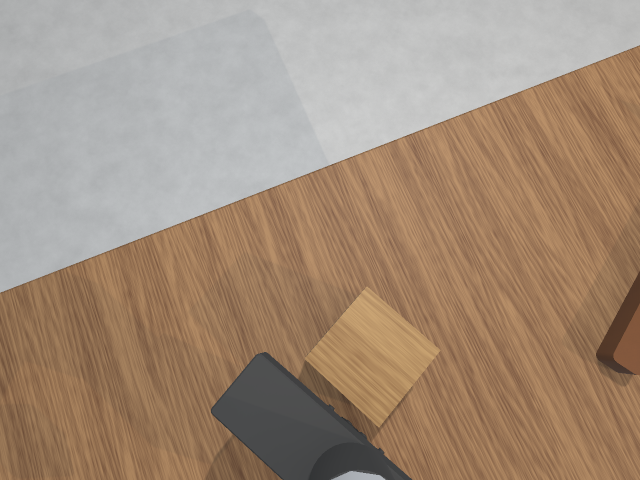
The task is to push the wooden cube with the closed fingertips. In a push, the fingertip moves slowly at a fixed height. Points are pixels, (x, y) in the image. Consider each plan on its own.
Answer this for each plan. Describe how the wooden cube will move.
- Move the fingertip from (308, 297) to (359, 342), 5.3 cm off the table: It slides along with almost no turn.
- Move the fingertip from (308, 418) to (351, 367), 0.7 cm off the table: It slides along with almost no turn.
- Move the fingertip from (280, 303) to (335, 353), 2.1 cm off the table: It slides, and turns counterclockwise by about 15° (seen from above).
